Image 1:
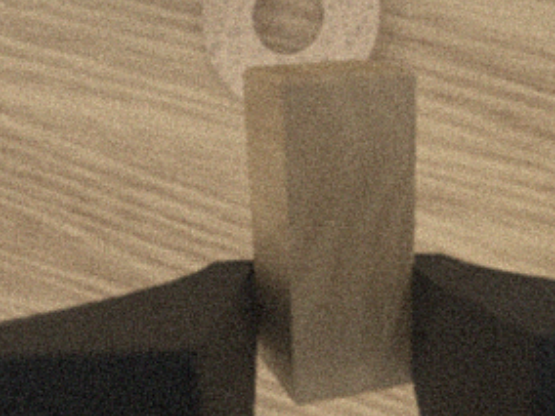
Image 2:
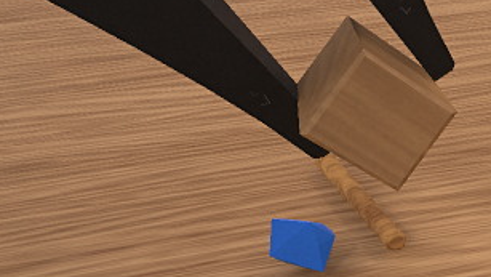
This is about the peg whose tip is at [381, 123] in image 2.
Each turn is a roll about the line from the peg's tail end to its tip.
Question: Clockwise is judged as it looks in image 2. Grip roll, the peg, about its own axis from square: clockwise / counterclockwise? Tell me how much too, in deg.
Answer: 18.3° counterclockwise
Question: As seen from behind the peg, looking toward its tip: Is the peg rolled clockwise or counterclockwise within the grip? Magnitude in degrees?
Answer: 18.3° clockwise
